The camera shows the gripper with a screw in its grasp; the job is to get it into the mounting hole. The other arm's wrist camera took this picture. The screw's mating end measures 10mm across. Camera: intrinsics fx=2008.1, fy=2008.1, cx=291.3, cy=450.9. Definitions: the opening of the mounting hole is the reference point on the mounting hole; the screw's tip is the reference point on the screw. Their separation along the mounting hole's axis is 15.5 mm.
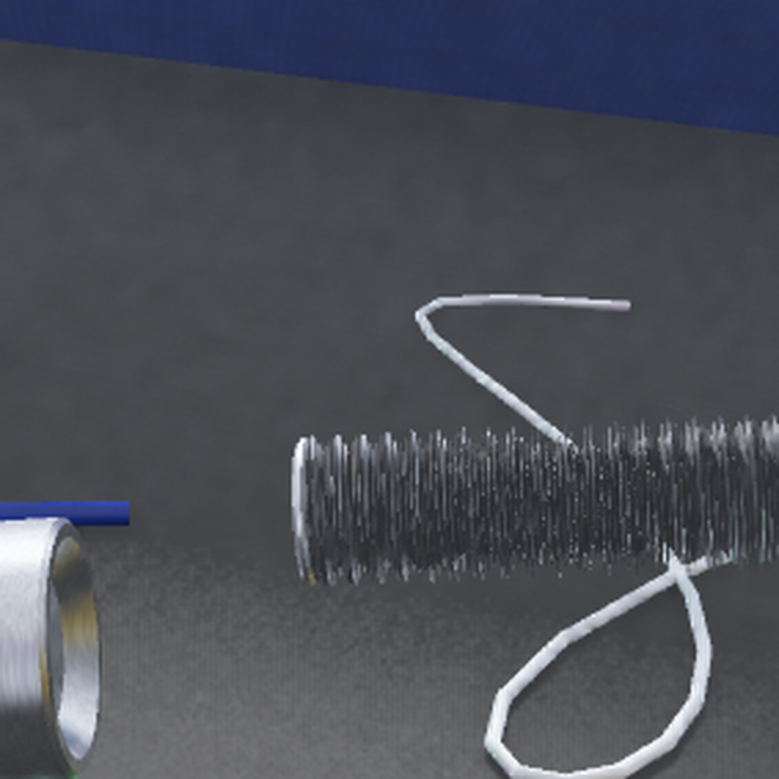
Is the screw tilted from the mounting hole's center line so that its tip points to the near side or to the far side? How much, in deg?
Far side, 1 degree

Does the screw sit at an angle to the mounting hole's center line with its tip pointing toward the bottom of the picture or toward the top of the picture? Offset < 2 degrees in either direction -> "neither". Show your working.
Tip at [302, 512]
20 mm back along its center line: [613, 498]
If it were straight, that would be at [613, 491]
The difference has a component of 7.2 px toward the bottom of the picture
At about 15.71 px/mm, that's 7.2 / 15.71 = 0.5 mm
Its back end leans asin(0.5 / 20) = 1° that way, so its tip points toward the top of the picture
=> neither

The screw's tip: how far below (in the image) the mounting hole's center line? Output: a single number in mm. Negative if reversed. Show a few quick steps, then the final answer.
Tip at [302, 512], mounting hole at [75, 647]
Gap along the axis ≈ 15.5 mm
Pushed straight in, it lands at [67, 527]
Its miss has a component of 119.7 px toward the top of the picture
Scale that way ≈ 15.25 px/mm
Offset = 119.7 / 15.25 = 7.8 mm
=> -7.8
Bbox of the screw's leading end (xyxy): [291, 438, 311, 585]
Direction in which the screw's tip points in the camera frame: [-0.99, 0.05, 0.13]
